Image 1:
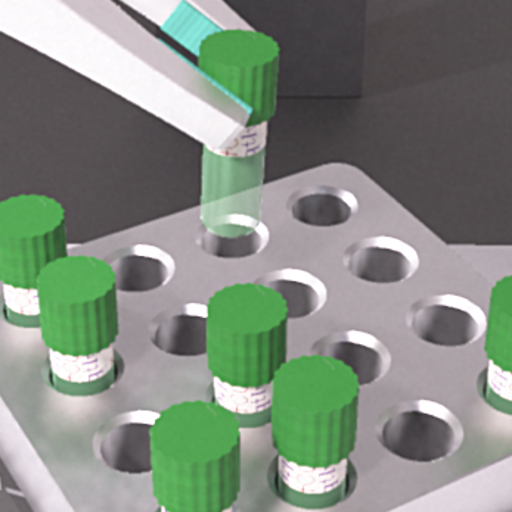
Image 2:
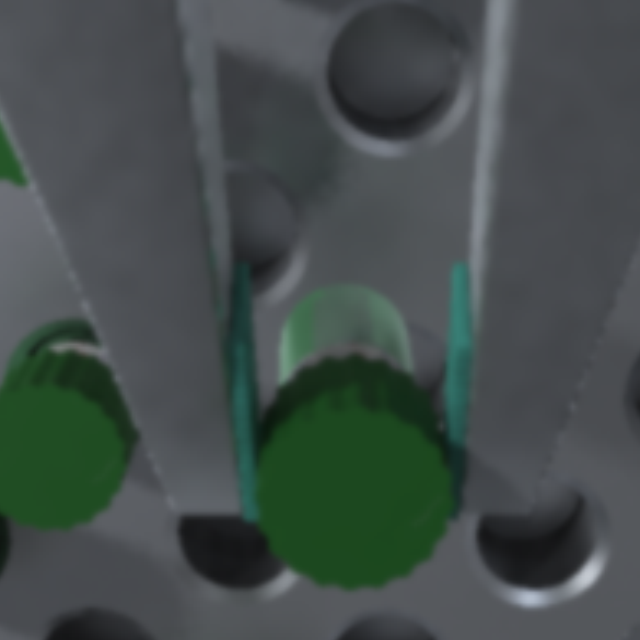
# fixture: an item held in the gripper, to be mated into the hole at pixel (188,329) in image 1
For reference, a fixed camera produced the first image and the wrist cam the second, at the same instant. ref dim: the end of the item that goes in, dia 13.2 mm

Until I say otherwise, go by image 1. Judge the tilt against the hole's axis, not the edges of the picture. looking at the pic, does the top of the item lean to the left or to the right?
right
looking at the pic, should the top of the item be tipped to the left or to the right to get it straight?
left
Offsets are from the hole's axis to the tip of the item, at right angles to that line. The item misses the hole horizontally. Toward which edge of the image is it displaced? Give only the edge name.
right
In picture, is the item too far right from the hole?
Yes
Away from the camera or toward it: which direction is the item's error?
Away from the camera.
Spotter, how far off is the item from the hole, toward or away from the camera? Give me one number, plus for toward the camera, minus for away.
-10.6 mm
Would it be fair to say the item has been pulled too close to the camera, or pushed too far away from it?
pushed
